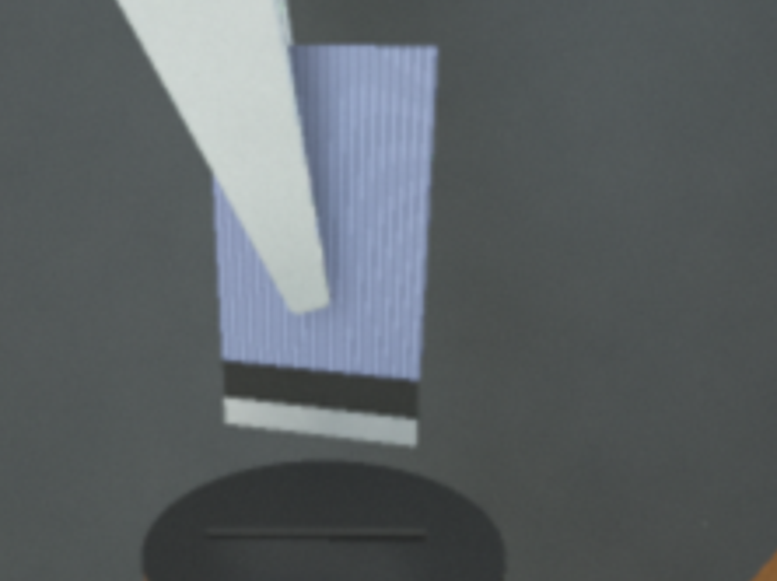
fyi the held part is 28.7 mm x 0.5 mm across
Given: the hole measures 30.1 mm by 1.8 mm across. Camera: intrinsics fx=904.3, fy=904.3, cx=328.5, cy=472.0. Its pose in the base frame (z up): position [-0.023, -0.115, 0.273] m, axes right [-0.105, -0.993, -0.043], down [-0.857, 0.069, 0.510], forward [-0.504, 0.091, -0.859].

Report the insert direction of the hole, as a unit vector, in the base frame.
[-0.99, 0.11, 0.06]
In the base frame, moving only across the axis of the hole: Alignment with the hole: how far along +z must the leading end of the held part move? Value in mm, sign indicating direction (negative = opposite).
+12
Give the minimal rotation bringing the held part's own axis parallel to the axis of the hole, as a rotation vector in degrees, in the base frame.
[0, 0, 0]
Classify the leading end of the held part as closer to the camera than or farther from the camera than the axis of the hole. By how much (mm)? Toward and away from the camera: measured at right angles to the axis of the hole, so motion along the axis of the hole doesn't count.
Farther, 12 mm
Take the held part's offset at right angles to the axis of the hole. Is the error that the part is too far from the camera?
Yes
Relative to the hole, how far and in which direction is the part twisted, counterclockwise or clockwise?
It's twisted 16° clockwise.
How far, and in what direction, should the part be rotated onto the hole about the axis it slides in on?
16 degrees counterclockwise
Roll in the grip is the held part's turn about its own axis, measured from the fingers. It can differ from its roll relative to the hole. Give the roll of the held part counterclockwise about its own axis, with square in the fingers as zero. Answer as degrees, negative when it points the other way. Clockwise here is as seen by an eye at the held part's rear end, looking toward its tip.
-16
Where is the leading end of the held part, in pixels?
(318, 433)
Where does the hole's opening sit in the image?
(316, 535)
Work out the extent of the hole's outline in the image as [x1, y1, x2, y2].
[207, 531, 425, 538]
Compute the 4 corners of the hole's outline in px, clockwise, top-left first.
(208, 531), (423, 532), (425, 538), (207, 538)
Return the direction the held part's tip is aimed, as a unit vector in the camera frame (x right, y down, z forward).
[0.00, 0.89, 0.46]
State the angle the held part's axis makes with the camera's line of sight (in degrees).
65°
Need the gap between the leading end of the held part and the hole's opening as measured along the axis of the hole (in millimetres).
10 mm
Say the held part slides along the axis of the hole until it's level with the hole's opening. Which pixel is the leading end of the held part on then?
(318, 493)
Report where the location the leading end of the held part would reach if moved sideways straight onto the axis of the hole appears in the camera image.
(316, 471)
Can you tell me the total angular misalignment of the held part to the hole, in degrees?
0°
